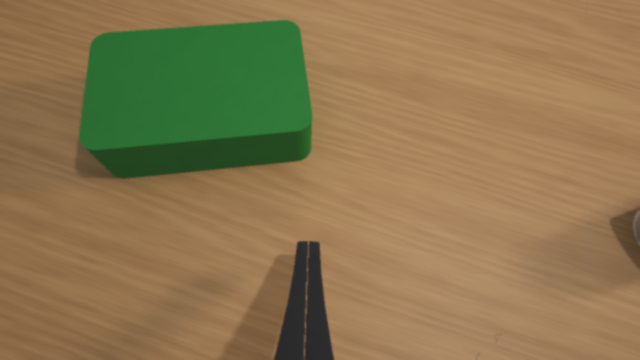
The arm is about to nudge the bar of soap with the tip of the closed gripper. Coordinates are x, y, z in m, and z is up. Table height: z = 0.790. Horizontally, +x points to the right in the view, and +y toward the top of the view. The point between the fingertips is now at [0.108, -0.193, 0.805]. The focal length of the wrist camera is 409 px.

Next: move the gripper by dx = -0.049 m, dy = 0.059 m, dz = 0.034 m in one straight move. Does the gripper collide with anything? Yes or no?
No
